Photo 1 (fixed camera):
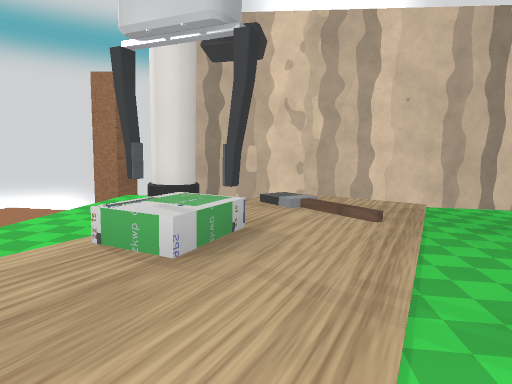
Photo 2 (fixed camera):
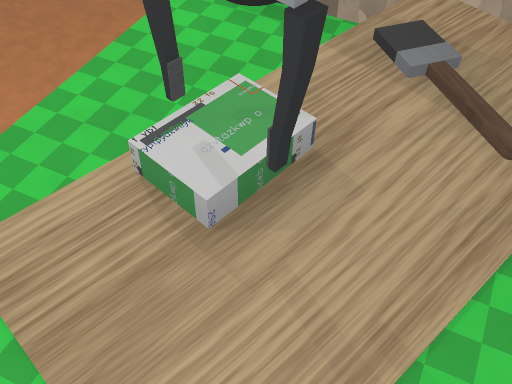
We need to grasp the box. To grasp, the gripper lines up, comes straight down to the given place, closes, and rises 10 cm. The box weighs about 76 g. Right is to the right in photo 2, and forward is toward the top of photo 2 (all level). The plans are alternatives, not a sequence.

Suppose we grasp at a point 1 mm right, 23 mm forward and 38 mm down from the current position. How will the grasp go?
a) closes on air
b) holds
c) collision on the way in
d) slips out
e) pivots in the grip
b

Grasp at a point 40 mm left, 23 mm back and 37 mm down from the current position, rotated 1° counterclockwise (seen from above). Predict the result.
It's held firmly, and lifts cleanly.

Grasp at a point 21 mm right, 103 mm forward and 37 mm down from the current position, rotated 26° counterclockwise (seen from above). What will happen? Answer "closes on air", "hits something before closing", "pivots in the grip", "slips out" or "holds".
closes on air

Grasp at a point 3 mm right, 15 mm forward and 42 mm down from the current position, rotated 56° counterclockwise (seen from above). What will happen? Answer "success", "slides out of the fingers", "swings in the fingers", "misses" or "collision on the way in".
collision on the way in

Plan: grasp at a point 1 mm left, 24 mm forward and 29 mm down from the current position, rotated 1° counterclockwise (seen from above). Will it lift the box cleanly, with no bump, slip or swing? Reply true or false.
true

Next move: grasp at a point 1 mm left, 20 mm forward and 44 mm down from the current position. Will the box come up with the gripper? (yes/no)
yes
